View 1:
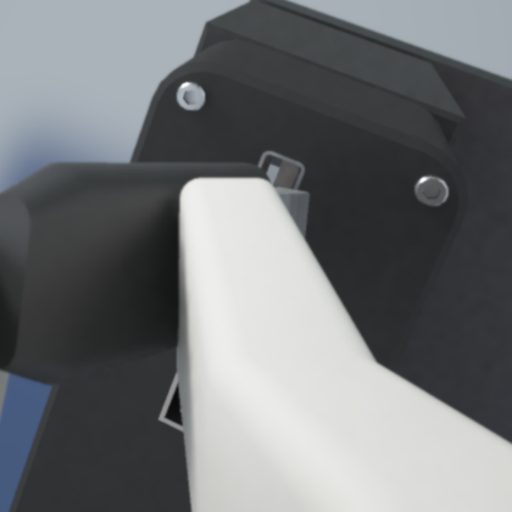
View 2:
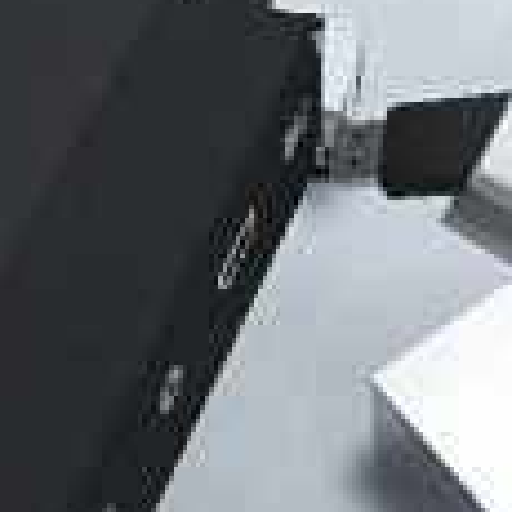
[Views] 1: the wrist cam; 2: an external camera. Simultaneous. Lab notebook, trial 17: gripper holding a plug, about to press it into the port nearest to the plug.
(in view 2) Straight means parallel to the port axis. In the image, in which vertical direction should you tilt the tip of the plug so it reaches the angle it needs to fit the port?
Up
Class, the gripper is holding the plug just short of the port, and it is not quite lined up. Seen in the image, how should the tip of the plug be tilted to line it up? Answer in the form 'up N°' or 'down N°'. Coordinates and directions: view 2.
up 19°
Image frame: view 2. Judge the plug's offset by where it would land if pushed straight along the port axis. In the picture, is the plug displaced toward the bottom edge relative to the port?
Yes
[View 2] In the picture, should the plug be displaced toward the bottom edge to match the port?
No
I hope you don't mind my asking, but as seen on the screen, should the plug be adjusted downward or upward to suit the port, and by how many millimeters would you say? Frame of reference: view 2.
Upward, 2.9 mm
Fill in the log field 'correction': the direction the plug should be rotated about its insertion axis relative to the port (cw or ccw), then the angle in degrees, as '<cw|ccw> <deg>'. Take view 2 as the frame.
cw 18
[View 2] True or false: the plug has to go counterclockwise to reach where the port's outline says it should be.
False.
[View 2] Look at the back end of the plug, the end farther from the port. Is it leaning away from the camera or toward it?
Toward it
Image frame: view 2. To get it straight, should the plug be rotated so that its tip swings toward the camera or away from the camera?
Toward the camera
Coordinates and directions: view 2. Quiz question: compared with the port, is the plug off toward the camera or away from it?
Away from it
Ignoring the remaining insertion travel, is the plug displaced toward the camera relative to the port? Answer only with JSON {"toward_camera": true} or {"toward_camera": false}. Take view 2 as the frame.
{"toward_camera": false}
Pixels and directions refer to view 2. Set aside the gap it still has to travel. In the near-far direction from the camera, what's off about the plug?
It's too far from the camera.
